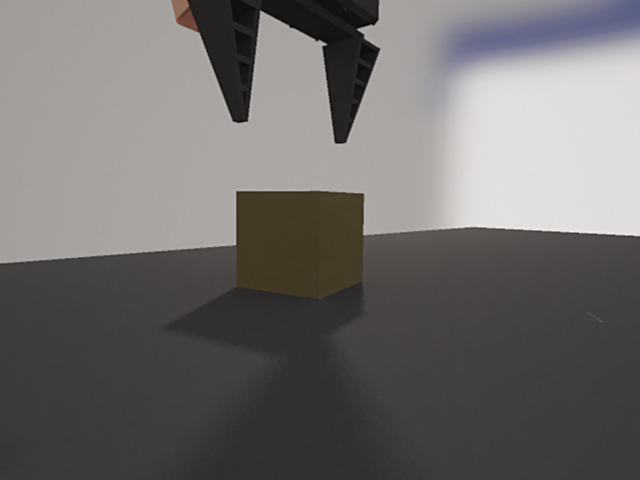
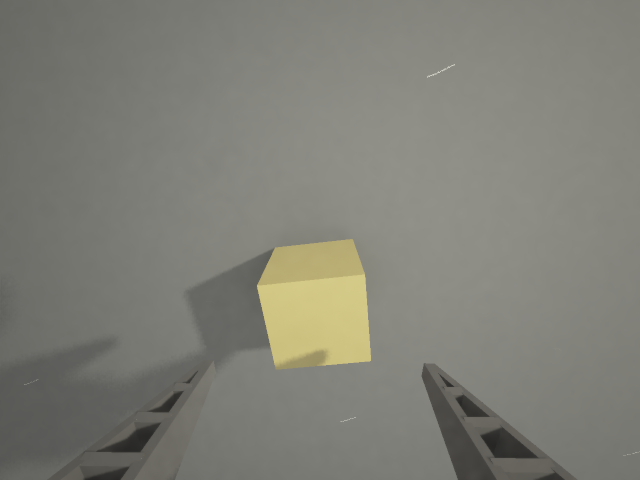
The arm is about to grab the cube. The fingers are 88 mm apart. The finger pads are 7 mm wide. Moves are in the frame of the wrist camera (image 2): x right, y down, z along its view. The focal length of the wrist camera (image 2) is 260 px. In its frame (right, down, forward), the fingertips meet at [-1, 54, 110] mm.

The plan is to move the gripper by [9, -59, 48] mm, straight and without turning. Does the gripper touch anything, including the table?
No

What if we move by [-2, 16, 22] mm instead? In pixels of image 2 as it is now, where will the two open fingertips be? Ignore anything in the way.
[227, 377] and [400, 380]

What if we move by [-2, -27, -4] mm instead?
[205, 305] and [421, 308]

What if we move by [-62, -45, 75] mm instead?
[170, 251] and [293, 253]

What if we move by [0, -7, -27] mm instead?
[180, 387] and [456, 391]

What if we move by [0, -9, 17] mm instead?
[228, 332] and [409, 335]

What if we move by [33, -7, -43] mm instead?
[273, 422] and [615, 427]

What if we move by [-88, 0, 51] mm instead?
[106, 326] and [247, 328]

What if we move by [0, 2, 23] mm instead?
[233, 348] and [404, 350]
